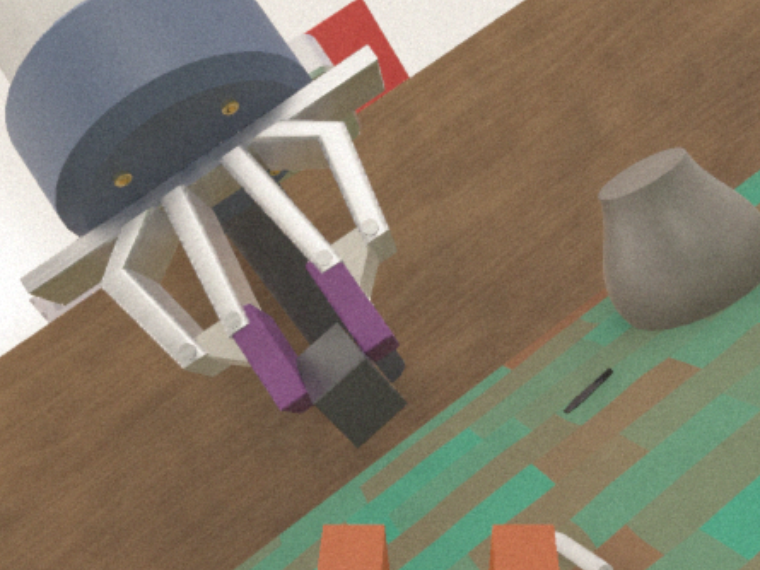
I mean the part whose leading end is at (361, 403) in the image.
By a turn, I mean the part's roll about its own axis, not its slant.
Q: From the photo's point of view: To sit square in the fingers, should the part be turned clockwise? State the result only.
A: yes
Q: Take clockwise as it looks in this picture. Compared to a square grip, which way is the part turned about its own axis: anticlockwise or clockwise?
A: anticlockwise
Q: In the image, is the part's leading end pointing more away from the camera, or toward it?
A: toward
